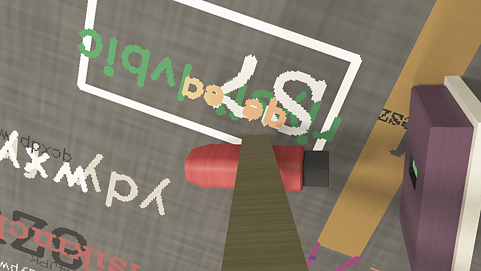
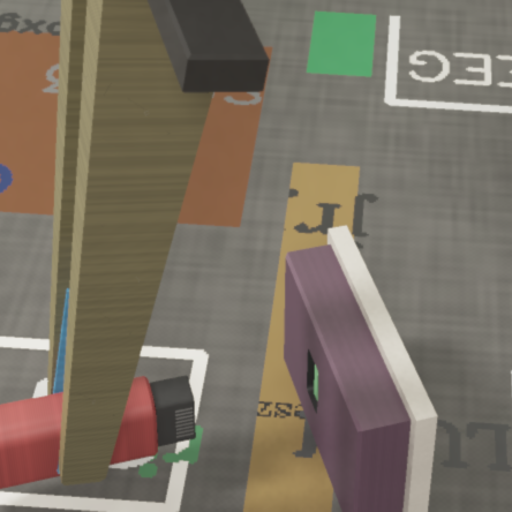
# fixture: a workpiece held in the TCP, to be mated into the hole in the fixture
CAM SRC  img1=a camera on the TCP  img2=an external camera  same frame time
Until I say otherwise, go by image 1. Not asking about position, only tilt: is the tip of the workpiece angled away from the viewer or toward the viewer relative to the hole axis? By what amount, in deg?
0°

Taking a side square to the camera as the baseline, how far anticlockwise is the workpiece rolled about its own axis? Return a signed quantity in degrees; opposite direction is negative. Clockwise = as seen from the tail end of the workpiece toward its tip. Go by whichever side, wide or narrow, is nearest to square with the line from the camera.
-30

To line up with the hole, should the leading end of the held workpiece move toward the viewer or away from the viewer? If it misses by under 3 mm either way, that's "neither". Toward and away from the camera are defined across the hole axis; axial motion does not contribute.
neither

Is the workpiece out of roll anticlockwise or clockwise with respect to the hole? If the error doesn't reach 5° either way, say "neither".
neither

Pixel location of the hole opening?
x=412, y=170

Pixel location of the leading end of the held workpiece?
x=328, y=168

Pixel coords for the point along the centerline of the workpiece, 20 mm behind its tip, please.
x=266, y=166

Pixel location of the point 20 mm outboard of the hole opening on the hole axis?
x=346, y=168

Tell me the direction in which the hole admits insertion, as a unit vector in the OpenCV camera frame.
[0.98, 0.01, -0.19]

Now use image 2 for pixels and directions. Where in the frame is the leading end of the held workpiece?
x=191, y=406

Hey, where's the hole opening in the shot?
x=312, y=381

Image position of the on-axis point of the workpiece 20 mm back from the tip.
x=92, y=427

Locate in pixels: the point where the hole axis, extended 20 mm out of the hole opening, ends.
x=218, y=401

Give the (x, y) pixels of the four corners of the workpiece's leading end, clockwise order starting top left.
x=186, y=372, x=194, y=399, x=196, y=440, x=188, y=414

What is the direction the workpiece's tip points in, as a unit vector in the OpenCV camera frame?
[0.95, -0.14, 0.27]

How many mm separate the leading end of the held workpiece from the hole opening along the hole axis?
25.5 mm

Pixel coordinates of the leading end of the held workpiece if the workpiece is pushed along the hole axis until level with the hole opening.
x=312, y=381

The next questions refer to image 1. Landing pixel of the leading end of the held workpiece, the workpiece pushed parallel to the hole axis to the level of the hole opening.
x=412, y=170
